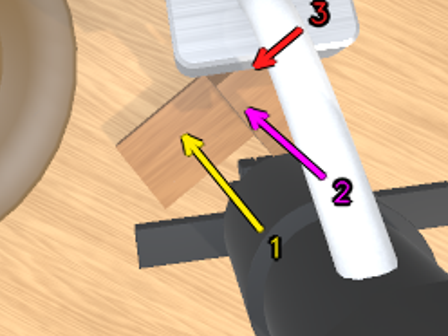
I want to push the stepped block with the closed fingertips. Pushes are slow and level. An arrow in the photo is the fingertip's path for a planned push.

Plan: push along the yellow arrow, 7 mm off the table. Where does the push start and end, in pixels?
From (260, 229) to (185, 137)

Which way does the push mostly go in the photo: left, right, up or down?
up

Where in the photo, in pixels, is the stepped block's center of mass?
(240, 103)

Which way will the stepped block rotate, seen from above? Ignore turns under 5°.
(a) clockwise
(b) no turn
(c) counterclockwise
a
